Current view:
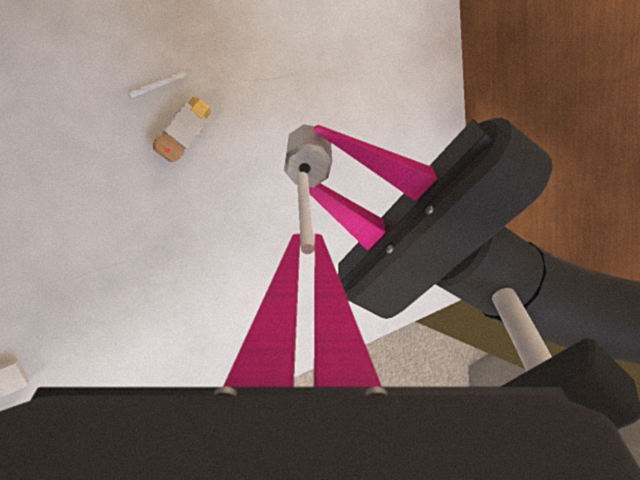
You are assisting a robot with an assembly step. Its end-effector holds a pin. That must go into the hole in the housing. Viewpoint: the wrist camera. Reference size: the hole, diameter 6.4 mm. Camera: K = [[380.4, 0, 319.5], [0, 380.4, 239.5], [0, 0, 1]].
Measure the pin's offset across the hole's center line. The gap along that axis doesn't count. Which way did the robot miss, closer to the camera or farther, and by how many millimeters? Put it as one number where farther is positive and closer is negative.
-0.9 mm
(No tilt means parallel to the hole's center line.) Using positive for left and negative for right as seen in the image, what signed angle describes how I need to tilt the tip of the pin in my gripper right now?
-4°
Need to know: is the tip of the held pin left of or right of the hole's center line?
left
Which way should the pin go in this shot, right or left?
It should go right.
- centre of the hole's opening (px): (304, 168)
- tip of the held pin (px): (302, 176)
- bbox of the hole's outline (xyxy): [298, 162, 310, 173]
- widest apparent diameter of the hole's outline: 12 px
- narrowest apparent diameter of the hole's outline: 11 px
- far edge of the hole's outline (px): (304, 173)
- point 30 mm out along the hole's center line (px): (303, 199)
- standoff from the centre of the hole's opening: 10.6 mm
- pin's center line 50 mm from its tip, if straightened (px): (298, 238)
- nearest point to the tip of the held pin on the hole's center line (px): (304, 178)
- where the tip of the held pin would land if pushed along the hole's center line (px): (302, 166)
